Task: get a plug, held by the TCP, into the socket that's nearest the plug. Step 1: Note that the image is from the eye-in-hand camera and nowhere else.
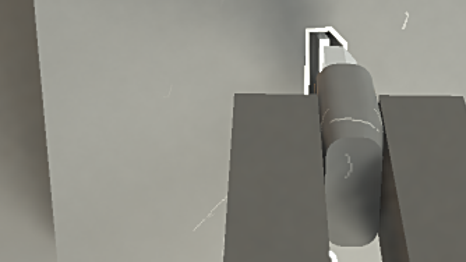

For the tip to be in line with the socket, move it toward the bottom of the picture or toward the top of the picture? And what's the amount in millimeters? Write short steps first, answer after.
Tip at [338, 93], socket at [325, 78]
Gap along the axis ≈ 5.9 mm
Pushed straight in, it lands at [327, 78]
Its miss has a component of 0.6 px toward the top of the picture
Scale that way ≈ 6.58 px/mm
Offset = 0.6 / 6.58 = 0.1 mm
Final answer: Down, 0.1 mm
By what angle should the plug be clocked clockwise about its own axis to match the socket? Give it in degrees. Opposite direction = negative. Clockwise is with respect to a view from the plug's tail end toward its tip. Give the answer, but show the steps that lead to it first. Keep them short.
Across its tip, its midline runs from [321, 93] to [354, 94]
Matched to the socket, that would run from [321, 94] to [354, 93]
So it's rolled about 1° clockwise
Final answer: -1
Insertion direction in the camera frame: [-0.16, -0.38, 0.91]
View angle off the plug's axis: 23°
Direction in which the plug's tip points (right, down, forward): [0.04, -0.38, 0.92]
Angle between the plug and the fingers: 5°
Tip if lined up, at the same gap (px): [335, 94]
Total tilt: 11°
